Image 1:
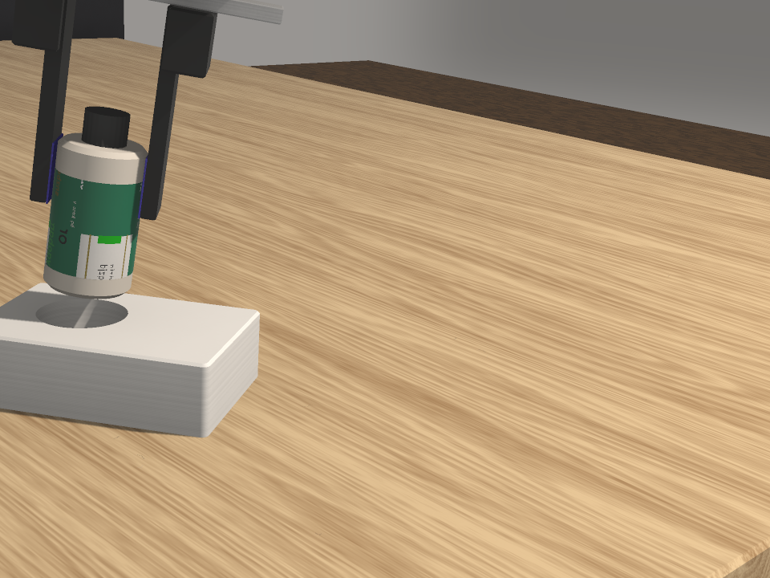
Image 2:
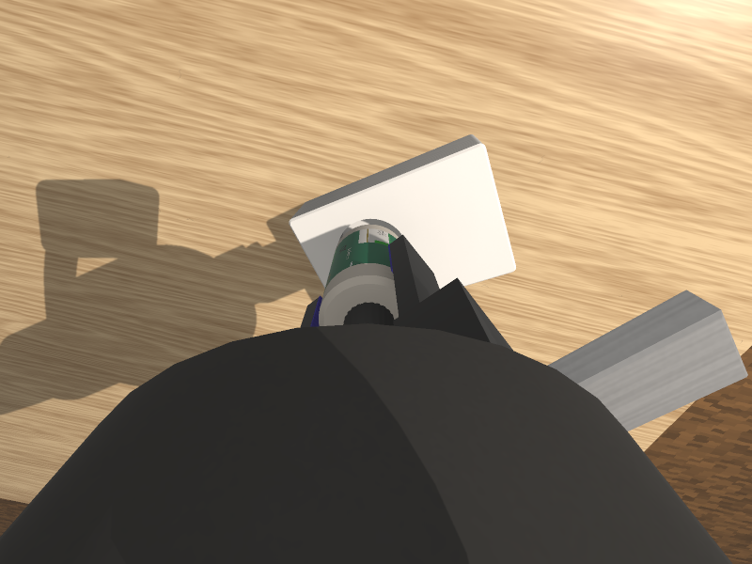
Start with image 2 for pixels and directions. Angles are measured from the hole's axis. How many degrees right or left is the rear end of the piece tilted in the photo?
4.6° right.
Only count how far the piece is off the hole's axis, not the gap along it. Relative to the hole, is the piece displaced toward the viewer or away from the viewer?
Toward the viewer
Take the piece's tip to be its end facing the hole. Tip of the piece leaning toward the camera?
No
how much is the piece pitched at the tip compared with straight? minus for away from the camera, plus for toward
-5.3°
